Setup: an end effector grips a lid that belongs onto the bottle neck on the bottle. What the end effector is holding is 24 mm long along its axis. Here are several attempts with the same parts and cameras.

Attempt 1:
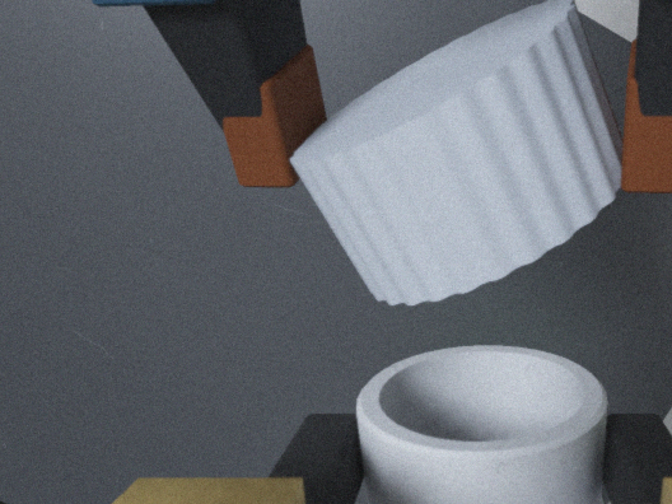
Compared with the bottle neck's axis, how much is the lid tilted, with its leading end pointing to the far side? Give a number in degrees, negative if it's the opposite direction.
6
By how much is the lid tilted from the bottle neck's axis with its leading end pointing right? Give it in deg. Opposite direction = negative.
24
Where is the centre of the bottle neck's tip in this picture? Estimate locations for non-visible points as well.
[481, 391]
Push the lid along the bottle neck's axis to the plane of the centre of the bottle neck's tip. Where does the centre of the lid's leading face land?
[496, 362]
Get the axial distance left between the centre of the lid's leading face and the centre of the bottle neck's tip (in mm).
25.4

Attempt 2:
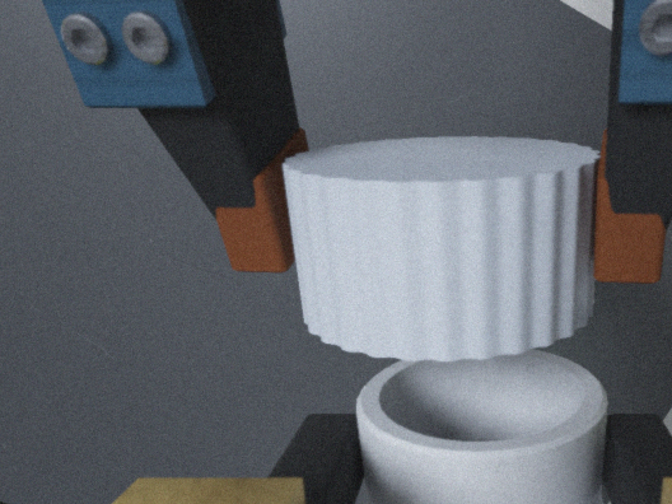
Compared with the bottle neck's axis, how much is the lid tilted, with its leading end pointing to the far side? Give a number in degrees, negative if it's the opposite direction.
-1
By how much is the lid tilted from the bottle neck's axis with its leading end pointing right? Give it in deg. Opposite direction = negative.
0
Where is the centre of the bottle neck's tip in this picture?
[481, 391]
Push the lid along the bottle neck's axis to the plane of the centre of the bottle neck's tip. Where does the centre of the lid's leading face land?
[452, 380]
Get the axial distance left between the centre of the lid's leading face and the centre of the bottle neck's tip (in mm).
13.2

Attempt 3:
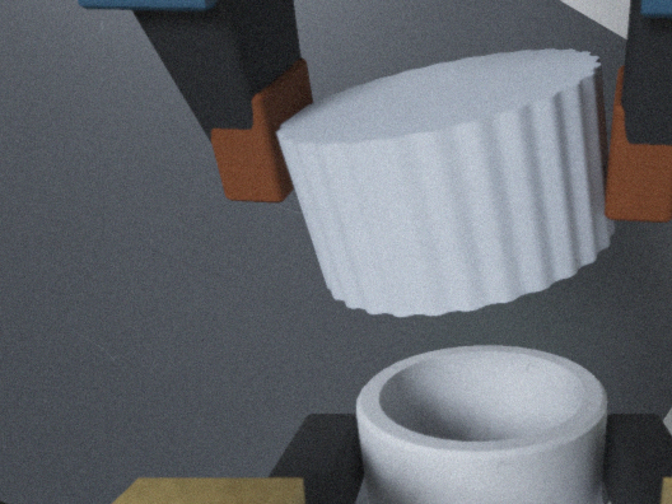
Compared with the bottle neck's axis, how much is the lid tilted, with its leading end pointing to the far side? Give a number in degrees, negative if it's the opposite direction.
6
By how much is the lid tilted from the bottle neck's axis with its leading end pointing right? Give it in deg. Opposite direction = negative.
9
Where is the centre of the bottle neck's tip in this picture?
[481, 391]
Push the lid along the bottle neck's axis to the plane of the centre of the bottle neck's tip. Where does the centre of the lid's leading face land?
[472, 372]
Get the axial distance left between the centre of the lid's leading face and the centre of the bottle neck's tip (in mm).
22.3

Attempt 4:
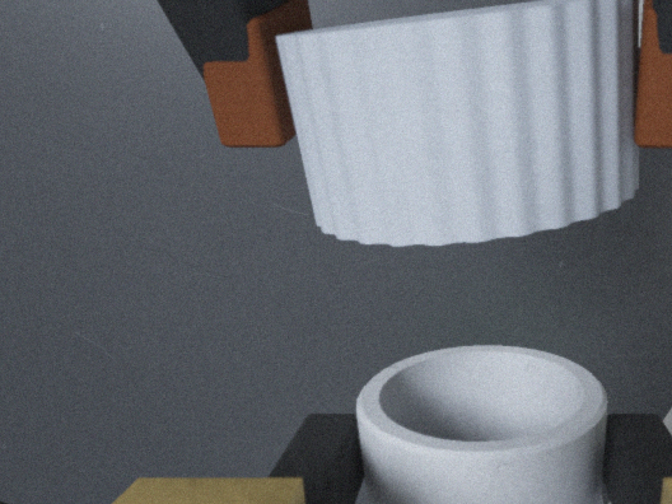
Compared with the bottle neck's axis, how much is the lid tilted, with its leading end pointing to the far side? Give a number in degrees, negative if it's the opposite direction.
1
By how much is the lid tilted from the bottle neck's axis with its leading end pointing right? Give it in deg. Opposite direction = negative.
5
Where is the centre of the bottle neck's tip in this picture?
[481, 391]
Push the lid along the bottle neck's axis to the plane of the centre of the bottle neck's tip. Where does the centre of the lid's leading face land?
[481, 391]
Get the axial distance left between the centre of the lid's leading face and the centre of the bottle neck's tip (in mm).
31.7

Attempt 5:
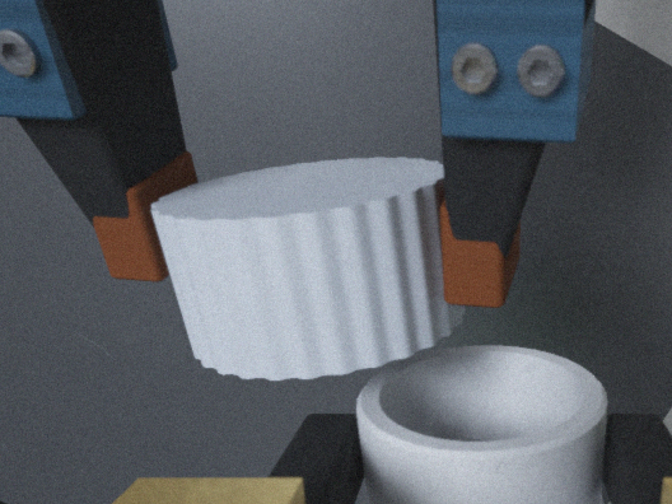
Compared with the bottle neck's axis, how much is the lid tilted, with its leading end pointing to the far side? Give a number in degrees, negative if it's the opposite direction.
-1
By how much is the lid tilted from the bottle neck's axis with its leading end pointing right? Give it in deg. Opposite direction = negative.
3
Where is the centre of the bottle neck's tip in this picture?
[481, 391]
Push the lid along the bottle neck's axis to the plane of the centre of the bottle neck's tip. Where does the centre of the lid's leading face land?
[337, 368]
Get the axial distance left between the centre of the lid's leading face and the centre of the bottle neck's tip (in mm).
8.5

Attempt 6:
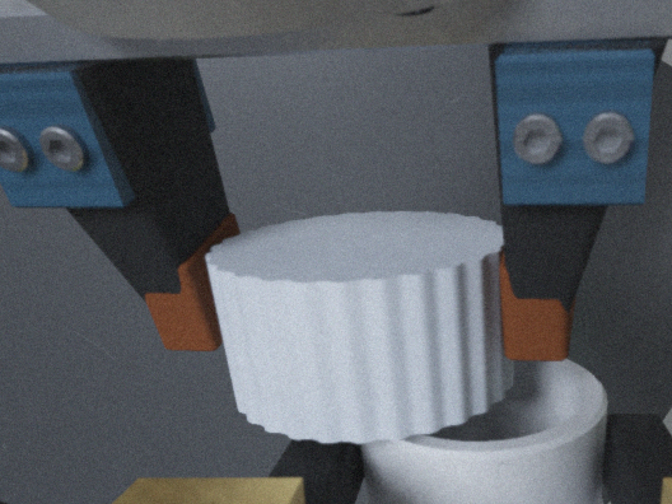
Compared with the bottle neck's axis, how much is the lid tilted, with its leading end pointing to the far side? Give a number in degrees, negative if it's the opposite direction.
-2
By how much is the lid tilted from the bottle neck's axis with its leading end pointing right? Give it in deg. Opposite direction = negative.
1
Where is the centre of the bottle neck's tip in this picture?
[481, 391]
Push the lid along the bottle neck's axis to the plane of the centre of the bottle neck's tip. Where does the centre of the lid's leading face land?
[377, 385]
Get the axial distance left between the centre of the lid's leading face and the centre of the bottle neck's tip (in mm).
1.0

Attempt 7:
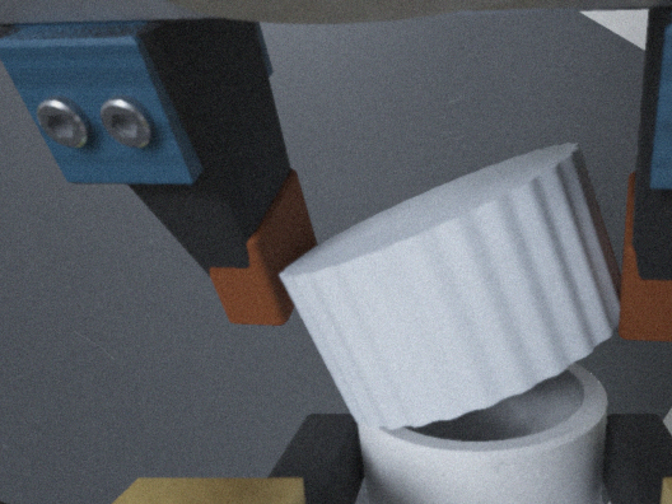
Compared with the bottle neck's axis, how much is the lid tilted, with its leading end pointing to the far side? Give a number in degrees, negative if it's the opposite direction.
-5
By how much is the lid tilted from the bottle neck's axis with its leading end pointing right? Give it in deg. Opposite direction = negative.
20
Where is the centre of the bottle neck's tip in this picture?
[481, 391]
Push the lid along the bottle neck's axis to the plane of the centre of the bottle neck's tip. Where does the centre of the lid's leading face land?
[487, 398]
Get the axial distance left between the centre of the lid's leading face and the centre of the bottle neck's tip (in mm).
8.6

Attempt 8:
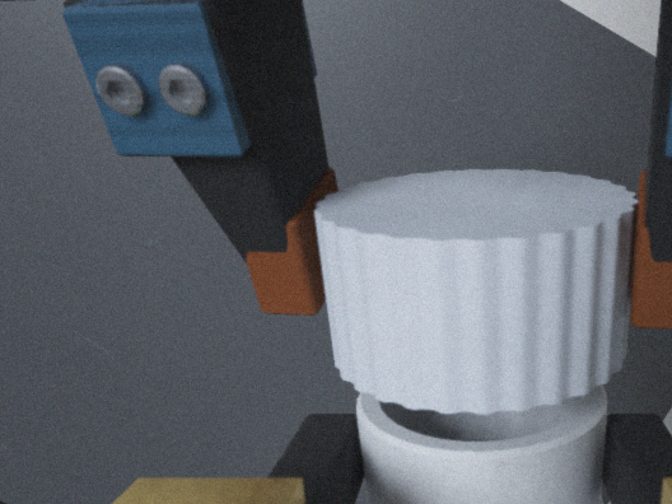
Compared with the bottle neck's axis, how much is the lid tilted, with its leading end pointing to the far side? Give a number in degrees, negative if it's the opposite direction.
0
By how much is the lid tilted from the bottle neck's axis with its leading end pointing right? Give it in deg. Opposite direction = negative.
0
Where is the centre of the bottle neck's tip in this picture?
[481, 391]
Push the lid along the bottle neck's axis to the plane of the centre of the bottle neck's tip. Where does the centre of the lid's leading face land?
[481, 391]
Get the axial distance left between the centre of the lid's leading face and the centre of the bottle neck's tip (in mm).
7.9
